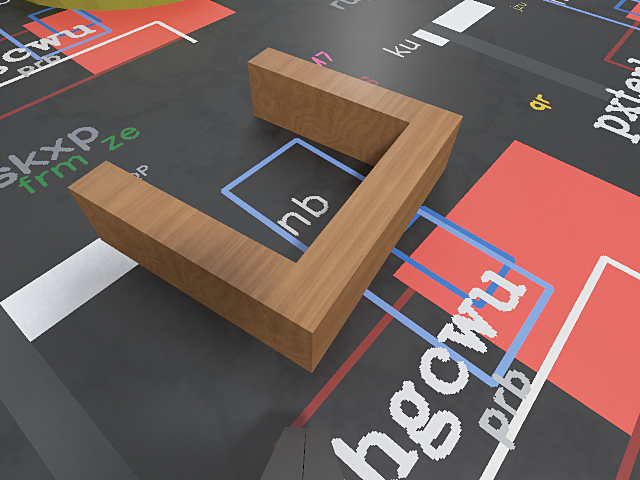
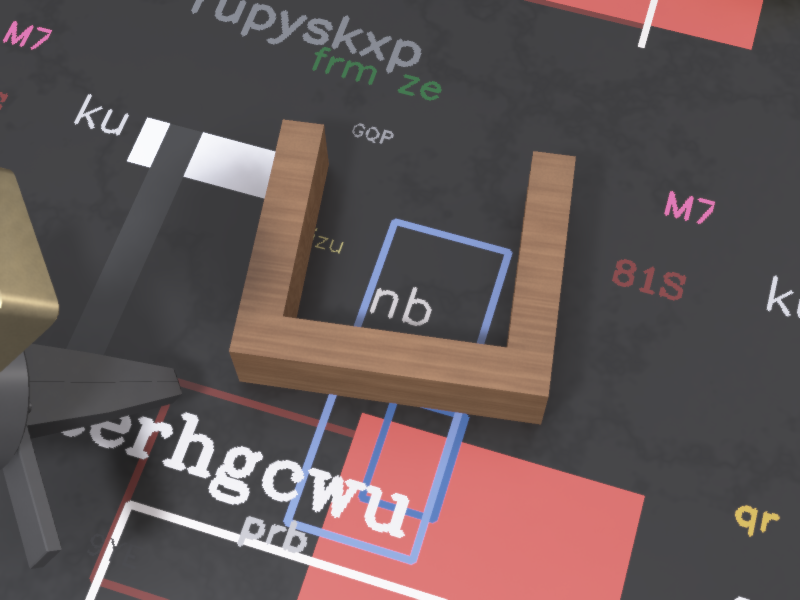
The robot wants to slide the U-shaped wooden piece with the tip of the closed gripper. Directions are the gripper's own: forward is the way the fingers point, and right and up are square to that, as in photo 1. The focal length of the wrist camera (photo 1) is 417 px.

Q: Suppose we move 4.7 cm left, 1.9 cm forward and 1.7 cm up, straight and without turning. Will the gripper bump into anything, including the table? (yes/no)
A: no
